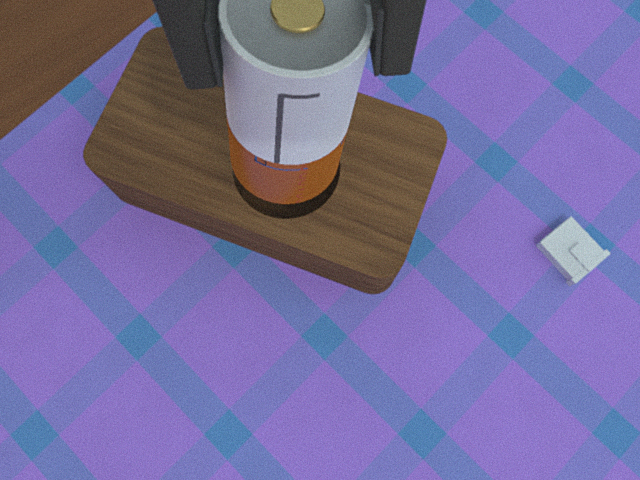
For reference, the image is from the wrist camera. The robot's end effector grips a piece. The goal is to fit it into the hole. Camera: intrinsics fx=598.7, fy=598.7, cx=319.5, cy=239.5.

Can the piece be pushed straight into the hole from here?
Not yet. Tilt the piece's rear end 7° left and 6° toward the camera, pivoting on its leading end. Move the piece 0.5 mm toward the camera. Then push it straight in.
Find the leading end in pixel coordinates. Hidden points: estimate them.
[284, 155]
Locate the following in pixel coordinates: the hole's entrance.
[286, 167]
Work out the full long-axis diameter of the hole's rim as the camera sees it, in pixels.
108 px
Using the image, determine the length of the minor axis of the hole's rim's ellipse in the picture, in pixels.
100 px
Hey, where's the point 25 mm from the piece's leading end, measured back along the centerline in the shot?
[289, 108]
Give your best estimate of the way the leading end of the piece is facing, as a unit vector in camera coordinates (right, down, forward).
[-0.10, 0.36, 0.93]
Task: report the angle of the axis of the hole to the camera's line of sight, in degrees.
22°
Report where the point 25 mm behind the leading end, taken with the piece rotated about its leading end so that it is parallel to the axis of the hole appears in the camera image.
[279, 118]
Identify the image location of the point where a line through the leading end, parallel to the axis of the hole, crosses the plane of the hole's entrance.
[286, 165]
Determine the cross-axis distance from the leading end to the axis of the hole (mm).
0.6 mm
